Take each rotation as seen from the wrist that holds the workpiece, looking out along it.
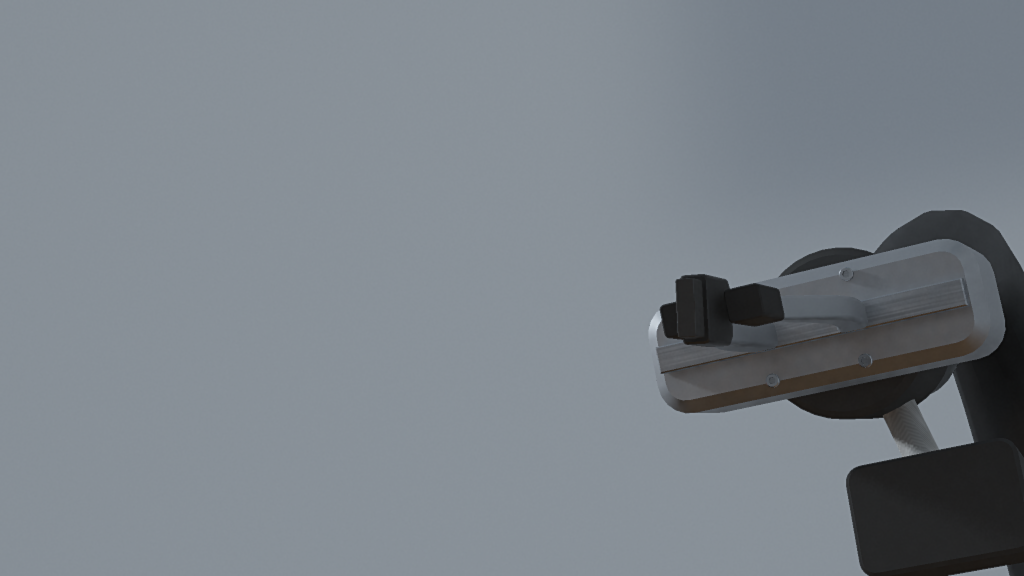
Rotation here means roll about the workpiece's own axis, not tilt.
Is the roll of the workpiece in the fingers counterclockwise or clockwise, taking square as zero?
Counterclockwise
